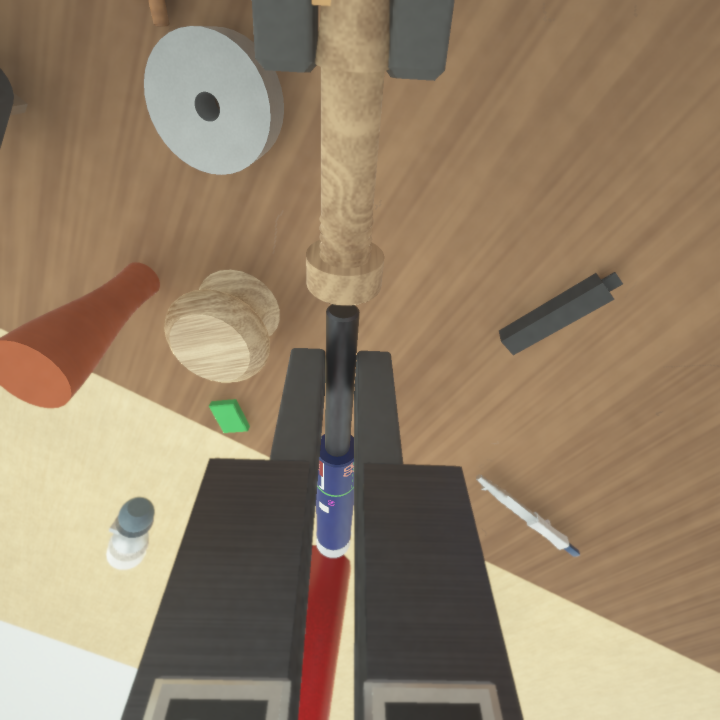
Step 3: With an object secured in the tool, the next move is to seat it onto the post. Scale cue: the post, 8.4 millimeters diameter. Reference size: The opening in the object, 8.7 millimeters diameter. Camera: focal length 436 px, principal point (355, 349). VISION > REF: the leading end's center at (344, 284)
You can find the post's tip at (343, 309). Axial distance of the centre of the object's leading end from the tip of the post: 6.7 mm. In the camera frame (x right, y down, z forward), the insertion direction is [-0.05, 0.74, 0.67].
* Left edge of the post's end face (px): (328, 308)
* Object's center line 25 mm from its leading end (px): (348, 180)
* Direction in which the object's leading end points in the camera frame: [-0.05, 0.74, 0.67]
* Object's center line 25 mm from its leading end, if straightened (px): (348, 180)
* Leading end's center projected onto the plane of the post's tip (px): (343, 306)
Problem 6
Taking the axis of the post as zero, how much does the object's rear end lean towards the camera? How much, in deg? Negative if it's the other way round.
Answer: 0
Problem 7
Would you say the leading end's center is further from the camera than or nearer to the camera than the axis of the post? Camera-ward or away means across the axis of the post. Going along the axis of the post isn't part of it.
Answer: Further
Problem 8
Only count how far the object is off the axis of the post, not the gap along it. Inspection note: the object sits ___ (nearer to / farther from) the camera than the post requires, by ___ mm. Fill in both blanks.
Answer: Farther from, 1 mm
